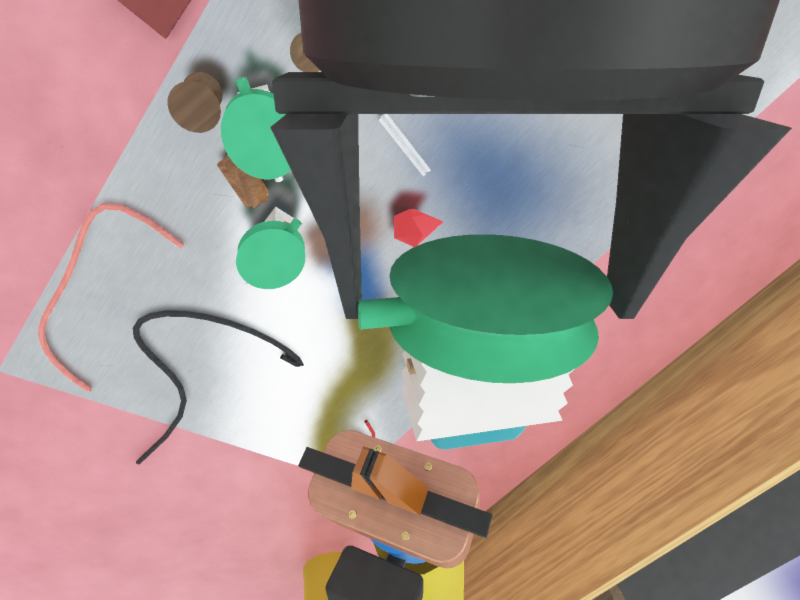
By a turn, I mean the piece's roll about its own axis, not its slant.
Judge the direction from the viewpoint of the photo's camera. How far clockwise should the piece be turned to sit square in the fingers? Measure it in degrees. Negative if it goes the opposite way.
12
